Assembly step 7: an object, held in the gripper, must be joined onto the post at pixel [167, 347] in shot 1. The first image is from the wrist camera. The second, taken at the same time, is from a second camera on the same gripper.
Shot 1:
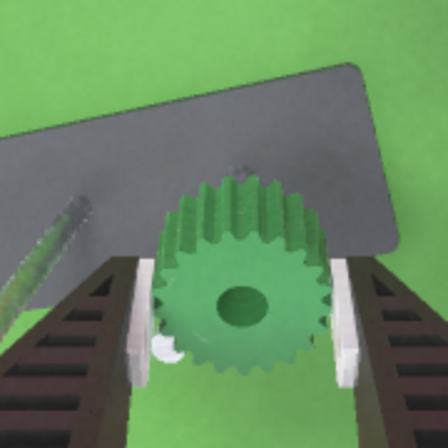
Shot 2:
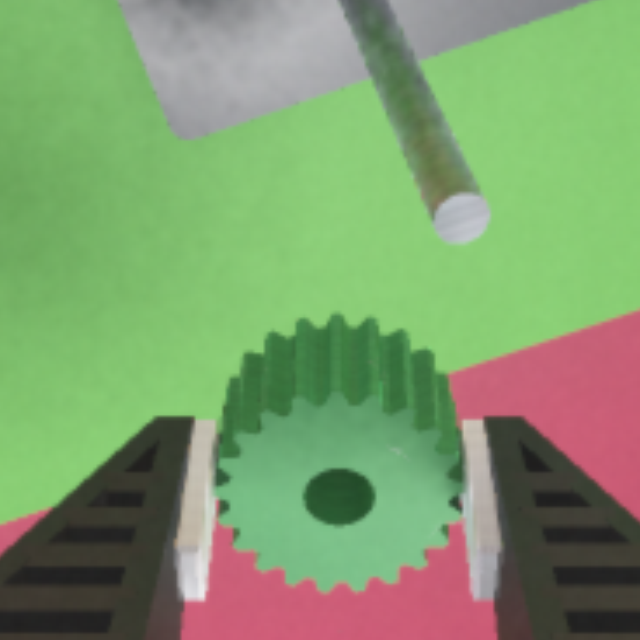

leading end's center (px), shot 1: (242, 248)
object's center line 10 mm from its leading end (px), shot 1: (242, 288)
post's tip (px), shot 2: (461, 219)
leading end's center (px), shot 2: (339, 414)
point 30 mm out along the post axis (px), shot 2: (550, 415)
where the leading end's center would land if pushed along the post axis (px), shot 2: (335, 399)
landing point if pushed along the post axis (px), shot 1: (245, 239)
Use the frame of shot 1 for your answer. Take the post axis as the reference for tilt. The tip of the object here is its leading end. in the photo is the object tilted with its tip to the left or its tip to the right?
left
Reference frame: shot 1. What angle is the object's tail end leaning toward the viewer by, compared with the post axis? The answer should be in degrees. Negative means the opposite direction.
-2
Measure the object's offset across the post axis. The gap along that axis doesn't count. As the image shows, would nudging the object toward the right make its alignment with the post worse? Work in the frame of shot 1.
Yes
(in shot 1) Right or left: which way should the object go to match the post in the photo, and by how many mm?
Left, 4.8 mm
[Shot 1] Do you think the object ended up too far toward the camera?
Yes
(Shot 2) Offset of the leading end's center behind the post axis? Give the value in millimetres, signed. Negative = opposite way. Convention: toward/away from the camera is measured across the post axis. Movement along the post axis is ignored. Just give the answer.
15.9
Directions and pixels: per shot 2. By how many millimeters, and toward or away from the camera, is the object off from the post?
15.9 mm away from the camera.
